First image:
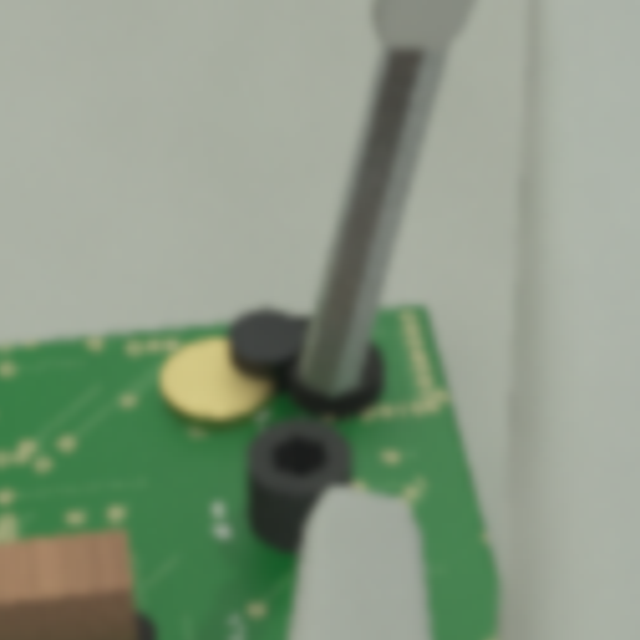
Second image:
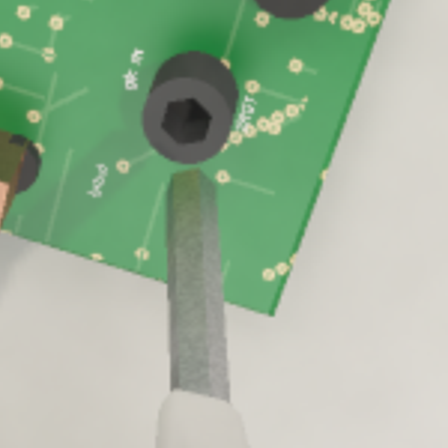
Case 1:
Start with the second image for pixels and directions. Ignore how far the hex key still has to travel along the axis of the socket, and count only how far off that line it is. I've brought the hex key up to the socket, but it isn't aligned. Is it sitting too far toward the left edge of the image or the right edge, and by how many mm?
The right edge, 1.7 mm
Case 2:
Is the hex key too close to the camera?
No.
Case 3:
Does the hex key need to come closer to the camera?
Yes.
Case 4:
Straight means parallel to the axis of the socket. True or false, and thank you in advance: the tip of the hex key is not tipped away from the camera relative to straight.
True
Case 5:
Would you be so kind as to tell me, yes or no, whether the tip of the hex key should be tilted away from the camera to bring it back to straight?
Yes
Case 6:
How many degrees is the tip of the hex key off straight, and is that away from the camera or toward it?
5°, toward the camera
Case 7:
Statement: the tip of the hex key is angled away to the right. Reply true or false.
false
